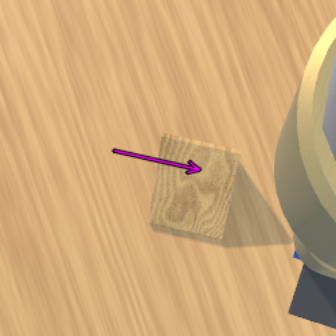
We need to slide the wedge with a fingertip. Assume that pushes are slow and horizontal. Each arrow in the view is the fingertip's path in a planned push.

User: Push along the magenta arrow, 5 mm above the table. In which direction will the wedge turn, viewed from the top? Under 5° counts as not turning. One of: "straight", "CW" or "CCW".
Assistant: CW
